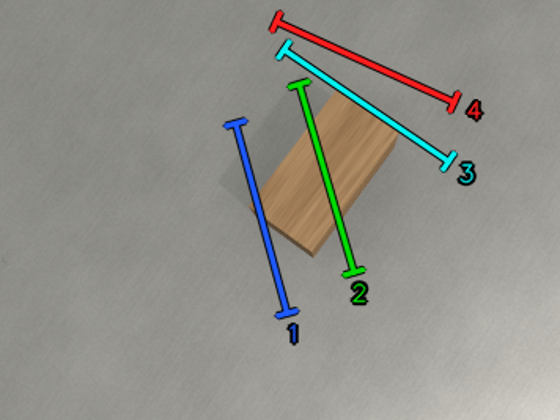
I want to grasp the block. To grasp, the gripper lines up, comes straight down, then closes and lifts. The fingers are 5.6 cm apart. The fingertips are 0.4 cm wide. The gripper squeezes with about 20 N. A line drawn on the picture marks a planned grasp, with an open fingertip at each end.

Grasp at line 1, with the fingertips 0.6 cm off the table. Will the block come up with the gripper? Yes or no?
No
